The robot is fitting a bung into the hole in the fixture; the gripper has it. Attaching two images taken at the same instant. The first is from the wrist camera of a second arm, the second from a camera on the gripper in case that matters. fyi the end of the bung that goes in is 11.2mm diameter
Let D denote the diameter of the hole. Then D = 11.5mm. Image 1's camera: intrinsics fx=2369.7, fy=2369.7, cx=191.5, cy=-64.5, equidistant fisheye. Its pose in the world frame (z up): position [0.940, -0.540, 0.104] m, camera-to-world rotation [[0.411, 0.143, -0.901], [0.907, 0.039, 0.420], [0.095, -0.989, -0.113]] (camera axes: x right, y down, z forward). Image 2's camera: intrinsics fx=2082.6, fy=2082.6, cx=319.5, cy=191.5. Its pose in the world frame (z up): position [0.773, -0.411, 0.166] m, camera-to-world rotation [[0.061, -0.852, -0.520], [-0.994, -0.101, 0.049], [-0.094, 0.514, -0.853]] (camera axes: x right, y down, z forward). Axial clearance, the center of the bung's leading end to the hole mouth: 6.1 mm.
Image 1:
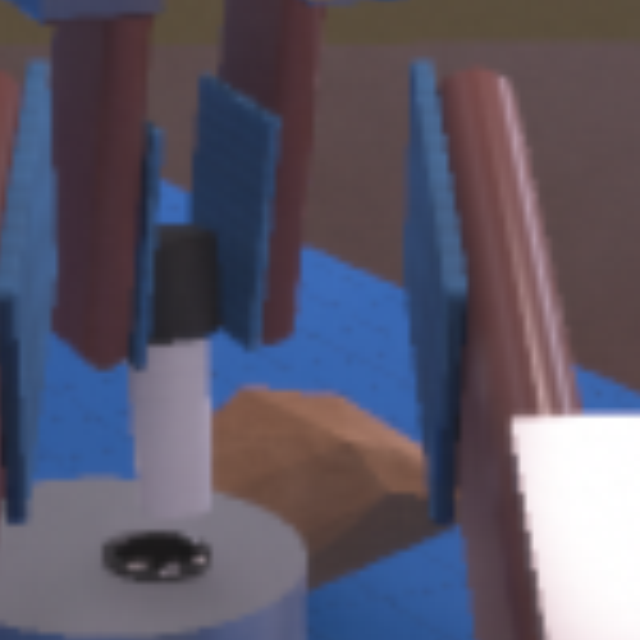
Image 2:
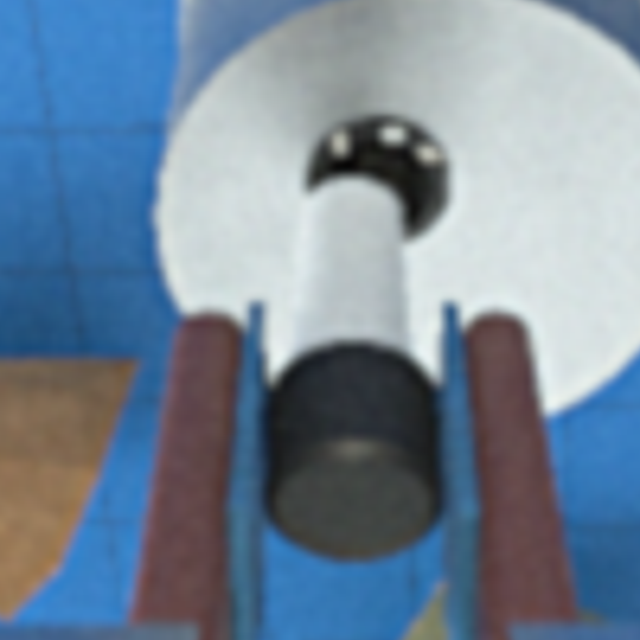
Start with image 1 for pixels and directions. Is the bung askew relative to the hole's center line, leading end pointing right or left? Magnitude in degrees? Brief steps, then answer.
Leading end at [175, 507]
30 mm back along its center line: [163, 295]
If it were straight, that would be at [179, 301]
The difference has a component of 16.3 px left
At about 7.41 px/mm, that's 16.3 / 7.41 = 2.2 mm
Its tail end leans asin(2.2 / 30) = 4° that way, so its leading end points right
=> Right, 4 degrees

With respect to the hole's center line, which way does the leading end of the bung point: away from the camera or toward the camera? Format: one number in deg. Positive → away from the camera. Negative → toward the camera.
-7

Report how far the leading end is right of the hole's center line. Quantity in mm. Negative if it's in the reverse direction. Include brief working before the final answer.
Leading end at [175, 507], hole at [156, 551]
Gap along the axis ≈ 6.1 mm
Pushed straight in, it lands at [175, 548]
Its miss has a component of 18.4 px right
Scale that way ≈ 7.24 px/mm
Offset = 18.4 / 7.24 = 2.5 mm
=> 2.5
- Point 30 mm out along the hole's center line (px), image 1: [159, 347]
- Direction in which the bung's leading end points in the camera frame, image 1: [0.06, 1.00, 0.02]
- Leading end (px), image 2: [351, 217]
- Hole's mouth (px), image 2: [378, 186]
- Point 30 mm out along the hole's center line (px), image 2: [383, 359]
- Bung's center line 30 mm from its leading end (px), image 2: [353, 437]
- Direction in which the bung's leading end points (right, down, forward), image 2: [0.00, -0.64, 0.77]
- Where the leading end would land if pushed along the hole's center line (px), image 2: [350, 186]

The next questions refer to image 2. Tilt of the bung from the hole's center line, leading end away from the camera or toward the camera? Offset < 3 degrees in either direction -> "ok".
Toward

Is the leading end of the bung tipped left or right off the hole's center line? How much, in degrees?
0 degrees
